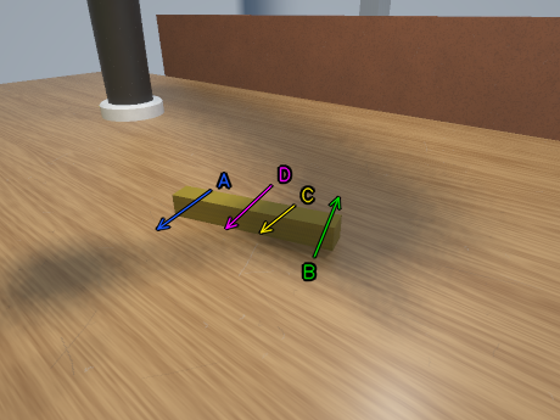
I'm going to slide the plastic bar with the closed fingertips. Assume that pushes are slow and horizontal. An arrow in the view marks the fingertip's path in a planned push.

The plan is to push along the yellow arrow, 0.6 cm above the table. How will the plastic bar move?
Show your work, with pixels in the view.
The push goes from [294, 205] to [261, 232].
In the view, it goes mostly left.
The center of mass is at [252, 215].
The push's line passes below the center of mass.
Pushing left, below the center of mass, turns it clockwise.
Answer: It slides, and turns clockwise by about 30° (seen from above).
